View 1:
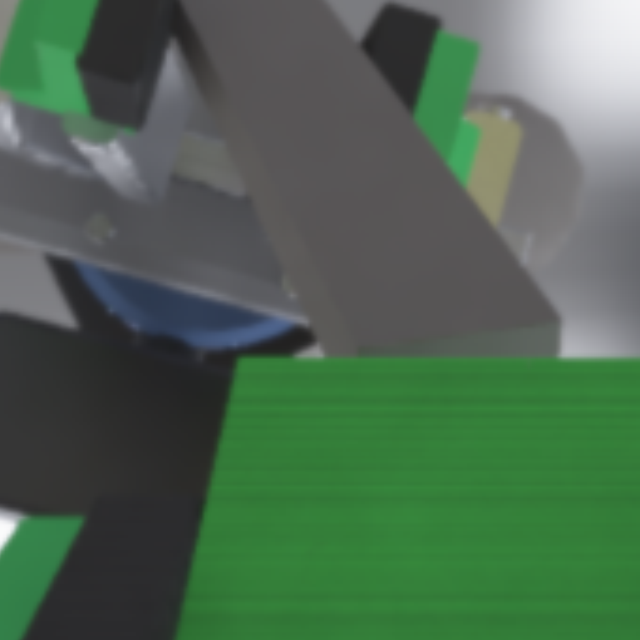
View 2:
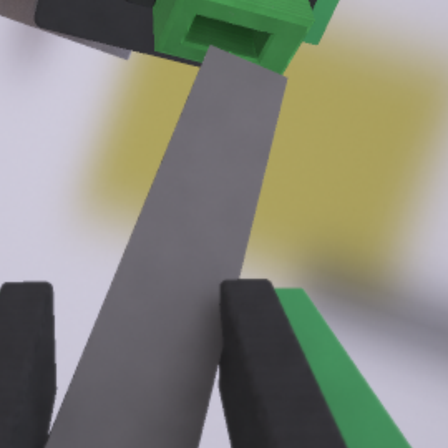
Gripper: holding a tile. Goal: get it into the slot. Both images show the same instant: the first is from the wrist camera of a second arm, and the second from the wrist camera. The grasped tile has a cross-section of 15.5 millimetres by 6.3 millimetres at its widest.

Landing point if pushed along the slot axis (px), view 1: [461, 454]

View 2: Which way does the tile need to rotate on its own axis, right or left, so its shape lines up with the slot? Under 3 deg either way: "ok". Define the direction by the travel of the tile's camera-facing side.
ok

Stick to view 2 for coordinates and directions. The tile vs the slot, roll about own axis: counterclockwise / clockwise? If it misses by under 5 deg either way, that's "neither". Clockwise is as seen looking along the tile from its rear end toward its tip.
neither
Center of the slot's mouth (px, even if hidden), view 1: [435, 449]

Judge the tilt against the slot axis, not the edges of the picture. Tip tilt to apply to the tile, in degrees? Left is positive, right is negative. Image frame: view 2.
+16°

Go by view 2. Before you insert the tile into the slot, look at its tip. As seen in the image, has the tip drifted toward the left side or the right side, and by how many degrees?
The right side, 16 degrees
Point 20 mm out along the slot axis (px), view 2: [239, 108]
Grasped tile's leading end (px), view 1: [460, 372]

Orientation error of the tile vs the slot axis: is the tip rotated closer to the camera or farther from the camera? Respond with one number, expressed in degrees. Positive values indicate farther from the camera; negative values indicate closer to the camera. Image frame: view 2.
9

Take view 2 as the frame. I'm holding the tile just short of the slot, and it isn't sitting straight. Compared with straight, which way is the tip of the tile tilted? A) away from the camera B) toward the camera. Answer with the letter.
A
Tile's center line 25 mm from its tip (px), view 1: [368, 219]
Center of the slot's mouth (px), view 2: [227, 39]

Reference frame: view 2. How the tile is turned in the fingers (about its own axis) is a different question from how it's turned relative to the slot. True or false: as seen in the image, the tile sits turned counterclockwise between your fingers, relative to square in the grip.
False

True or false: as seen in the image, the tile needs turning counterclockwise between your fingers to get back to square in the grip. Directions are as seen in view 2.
True
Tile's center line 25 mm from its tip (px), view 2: [214, 158]
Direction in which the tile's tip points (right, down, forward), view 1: [0.31, 0.39, -0.87]
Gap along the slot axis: 10.2 mm
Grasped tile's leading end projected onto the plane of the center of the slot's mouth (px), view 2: [236, 39]
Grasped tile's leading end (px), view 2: [242, 73]

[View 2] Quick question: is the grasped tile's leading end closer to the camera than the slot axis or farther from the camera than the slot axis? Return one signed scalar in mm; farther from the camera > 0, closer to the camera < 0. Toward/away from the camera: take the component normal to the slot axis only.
0.5
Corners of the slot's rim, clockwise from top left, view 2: [196, 16], [271, 36], [257, 61], [184, 42]
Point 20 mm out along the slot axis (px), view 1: [438, 299]

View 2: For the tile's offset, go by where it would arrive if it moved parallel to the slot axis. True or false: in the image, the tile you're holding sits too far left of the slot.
False

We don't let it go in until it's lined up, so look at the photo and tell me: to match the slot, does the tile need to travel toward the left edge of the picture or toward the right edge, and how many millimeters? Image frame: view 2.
Toward the left edge, 1.7 mm
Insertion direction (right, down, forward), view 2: [-0.01, -0.69, 0.72]
